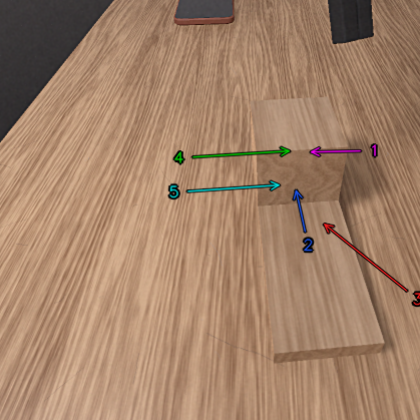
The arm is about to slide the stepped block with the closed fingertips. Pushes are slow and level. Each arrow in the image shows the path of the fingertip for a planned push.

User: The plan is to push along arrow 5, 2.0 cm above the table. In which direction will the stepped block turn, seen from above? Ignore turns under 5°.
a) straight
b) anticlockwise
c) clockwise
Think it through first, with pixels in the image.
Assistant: The push goes from (187, 191) to (278, 185).
In the image, it goes mostly right.
The center of mass is at (297, 182).
The push's line passes through the center of mass.
Pushing right, through the center of mass, slides it with almost no turn.
Answer: a
